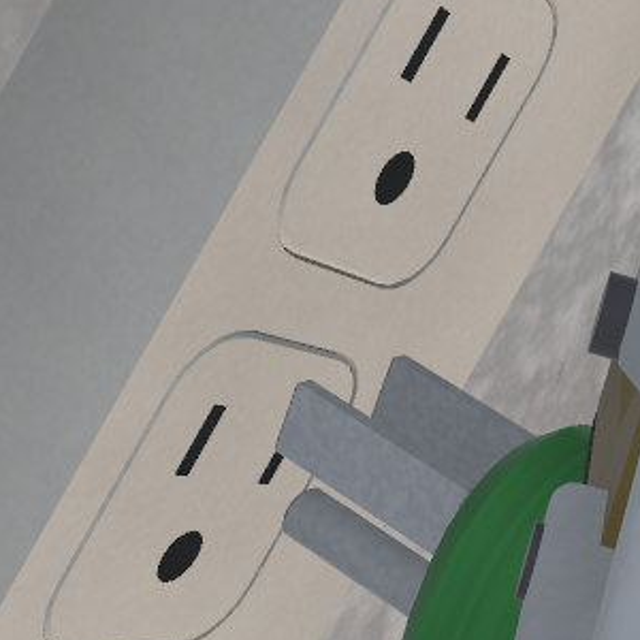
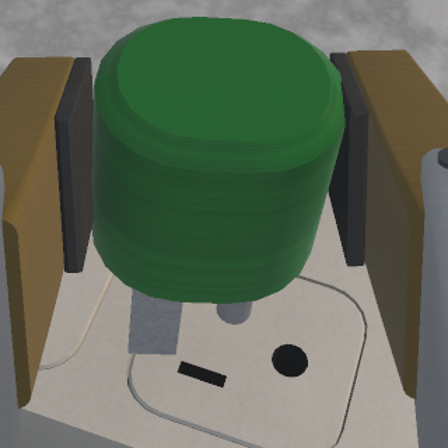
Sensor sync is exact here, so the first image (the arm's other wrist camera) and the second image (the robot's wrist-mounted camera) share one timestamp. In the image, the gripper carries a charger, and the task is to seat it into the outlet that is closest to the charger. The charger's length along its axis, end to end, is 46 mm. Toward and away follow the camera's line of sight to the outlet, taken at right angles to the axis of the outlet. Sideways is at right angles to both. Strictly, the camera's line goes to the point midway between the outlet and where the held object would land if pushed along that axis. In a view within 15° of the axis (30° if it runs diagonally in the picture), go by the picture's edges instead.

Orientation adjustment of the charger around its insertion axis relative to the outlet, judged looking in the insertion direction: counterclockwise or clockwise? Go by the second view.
clockwise

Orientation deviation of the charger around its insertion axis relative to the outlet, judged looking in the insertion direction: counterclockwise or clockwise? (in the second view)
counterclockwise

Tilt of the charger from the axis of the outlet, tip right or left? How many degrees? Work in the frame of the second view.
0 degrees

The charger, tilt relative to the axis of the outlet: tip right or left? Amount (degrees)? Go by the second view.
0 degrees

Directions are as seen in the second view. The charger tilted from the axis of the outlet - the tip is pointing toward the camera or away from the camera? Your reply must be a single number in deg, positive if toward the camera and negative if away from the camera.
0
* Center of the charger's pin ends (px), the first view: (320, 450)
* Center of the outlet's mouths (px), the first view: (213, 497)
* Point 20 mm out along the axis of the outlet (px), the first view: (390, 618)
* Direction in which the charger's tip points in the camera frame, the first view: [-0.83, -0.48, 0.29]
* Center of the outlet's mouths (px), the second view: (250, 347)
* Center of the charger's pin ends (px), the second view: (190, 309)
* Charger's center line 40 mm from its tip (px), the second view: (218, 116)
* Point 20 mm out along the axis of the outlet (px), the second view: (268, 267)
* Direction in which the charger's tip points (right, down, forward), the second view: [-0.10, 0.70, 0.71]
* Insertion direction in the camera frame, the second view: [-0.10, 0.70, 0.71]
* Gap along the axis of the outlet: 7.7 mm
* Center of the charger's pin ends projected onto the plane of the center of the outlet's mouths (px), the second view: (186, 339)
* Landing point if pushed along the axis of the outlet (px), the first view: (252, 405)
